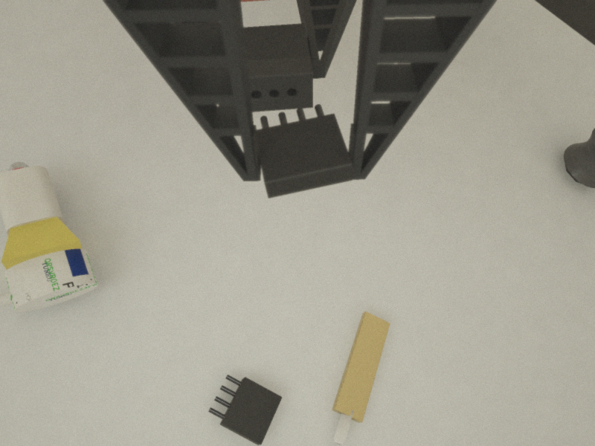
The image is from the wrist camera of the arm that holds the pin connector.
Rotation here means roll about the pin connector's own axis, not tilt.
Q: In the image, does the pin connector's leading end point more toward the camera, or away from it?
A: away
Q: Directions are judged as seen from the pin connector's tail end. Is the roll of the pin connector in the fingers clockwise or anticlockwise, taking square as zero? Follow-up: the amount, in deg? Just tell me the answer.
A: anticlockwise, 5°
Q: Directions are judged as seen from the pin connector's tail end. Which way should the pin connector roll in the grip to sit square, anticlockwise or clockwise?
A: clockwise
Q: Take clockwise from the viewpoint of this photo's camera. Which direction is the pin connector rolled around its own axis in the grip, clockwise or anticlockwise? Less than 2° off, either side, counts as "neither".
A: anticlockwise
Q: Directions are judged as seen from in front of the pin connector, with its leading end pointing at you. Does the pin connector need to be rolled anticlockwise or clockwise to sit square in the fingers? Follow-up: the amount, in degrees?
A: anticlockwise, 5°
